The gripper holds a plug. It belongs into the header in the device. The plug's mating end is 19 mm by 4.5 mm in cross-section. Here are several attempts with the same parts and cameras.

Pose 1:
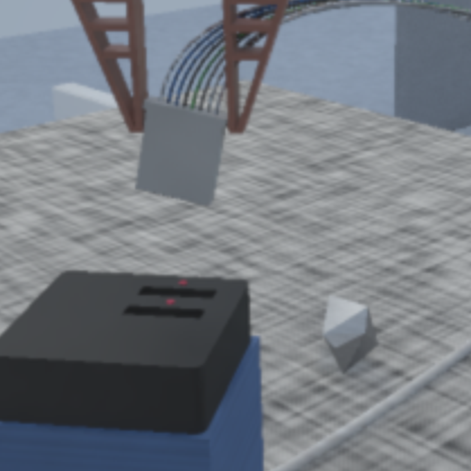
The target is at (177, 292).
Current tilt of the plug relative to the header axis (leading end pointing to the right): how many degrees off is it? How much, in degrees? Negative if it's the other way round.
-11
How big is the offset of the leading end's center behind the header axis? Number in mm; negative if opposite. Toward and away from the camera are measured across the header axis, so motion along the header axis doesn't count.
2
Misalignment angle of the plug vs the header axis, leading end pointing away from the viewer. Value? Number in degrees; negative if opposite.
4
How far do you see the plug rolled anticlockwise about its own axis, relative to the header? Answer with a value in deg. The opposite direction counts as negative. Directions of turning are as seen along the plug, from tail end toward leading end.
0
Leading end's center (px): (174, 195)
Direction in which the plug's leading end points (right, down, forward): [-0.20, 0.92, 0.33]

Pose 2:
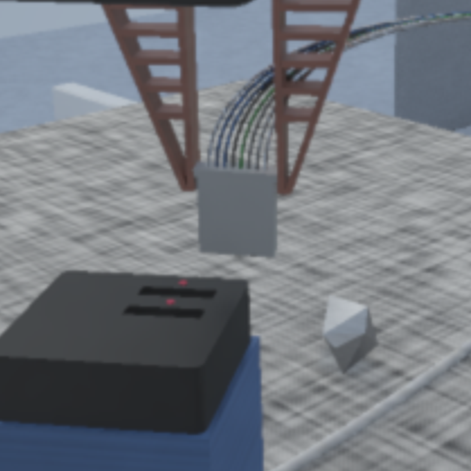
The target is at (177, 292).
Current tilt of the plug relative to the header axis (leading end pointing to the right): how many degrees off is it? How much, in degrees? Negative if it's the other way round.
-1
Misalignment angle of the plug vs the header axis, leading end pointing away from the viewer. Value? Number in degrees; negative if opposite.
6
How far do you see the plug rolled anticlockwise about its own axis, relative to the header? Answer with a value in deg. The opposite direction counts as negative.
2
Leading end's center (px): (238, 251)
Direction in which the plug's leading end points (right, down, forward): [-0.03, 0.91, 0.40]

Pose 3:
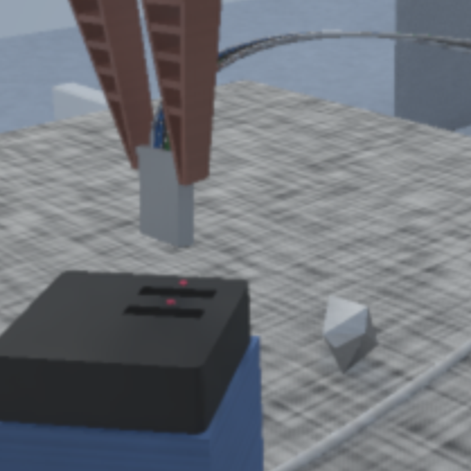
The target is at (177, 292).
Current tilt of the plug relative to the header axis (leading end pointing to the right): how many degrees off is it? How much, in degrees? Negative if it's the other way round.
-3
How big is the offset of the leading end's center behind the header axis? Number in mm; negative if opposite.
6
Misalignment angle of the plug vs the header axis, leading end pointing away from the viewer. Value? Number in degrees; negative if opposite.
-8
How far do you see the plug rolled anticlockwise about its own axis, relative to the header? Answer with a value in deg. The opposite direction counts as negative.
-42
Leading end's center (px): (166, 240)
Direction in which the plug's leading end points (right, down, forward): [-0.02, 0.99, 0.16]
